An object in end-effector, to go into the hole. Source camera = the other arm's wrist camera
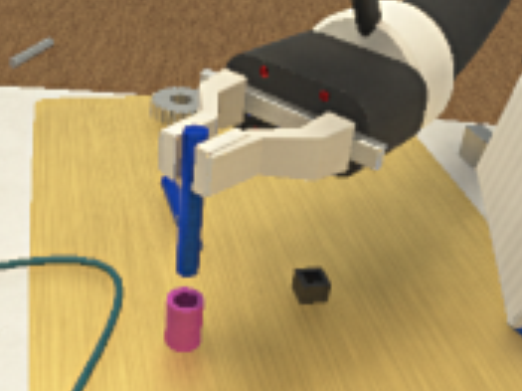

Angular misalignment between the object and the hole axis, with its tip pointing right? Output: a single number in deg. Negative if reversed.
0
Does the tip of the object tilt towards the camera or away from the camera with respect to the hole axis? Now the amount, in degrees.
0°
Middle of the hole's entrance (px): (185, 299)
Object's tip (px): (187, 270)
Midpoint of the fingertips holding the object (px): (184, 163)
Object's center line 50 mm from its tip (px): (193, 171)
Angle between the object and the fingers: 91°
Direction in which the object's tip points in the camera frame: [-0.06, 0.86, 0.51]
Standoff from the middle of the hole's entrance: 16.5 mm
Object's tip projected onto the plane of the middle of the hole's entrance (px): (185, 299)
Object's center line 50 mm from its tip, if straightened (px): (194, 171)
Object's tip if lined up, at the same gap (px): (187, 270)
